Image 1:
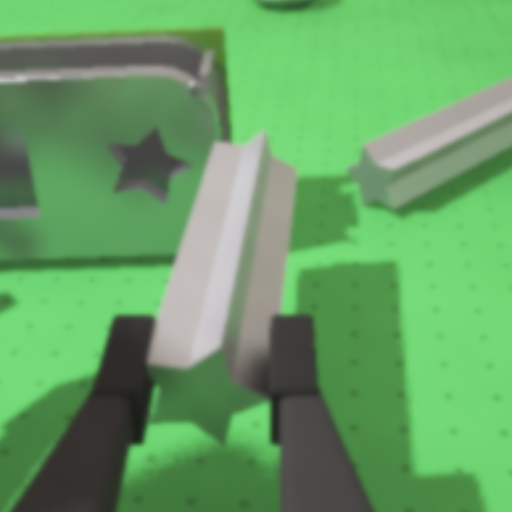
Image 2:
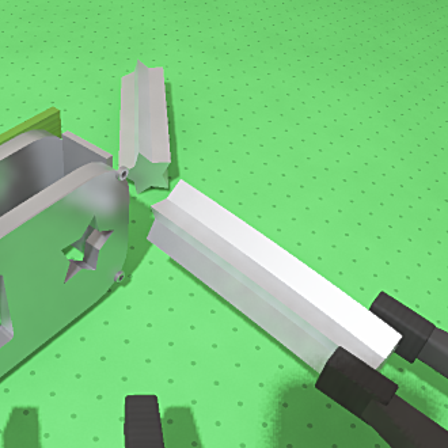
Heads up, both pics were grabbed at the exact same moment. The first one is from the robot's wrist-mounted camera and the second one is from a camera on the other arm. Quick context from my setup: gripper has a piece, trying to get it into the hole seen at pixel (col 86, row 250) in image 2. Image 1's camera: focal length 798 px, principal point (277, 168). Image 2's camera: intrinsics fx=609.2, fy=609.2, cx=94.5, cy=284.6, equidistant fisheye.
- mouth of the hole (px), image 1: (147, 167)
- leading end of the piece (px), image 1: (252, 166)
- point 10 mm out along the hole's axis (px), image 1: (142, 182)
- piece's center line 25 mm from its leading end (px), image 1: (242, 210)
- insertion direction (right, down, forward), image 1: [0.00, -0.45, 0.89]
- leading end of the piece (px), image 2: (169, 210)
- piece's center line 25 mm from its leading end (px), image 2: (219, 246)
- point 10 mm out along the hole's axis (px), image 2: (106, 264)
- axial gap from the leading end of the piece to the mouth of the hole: 10.3 mm
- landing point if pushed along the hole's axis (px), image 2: (148, 198)
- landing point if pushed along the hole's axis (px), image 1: (253, 151)

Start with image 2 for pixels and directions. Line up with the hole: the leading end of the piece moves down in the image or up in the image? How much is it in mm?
28.3 mm down

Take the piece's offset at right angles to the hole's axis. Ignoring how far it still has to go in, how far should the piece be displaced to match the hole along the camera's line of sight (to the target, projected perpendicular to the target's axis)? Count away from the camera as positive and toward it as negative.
-17.7 mm

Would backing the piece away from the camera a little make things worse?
Yes

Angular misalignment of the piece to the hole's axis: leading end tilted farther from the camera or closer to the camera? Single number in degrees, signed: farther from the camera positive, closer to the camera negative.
2

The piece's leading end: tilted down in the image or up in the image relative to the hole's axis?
up

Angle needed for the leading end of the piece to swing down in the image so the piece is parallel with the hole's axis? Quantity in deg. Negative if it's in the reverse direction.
4

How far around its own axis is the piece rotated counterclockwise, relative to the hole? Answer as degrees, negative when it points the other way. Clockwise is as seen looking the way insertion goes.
-2

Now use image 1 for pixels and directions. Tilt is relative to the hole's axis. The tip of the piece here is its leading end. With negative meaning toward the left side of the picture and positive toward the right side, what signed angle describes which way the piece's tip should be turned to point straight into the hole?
-4°
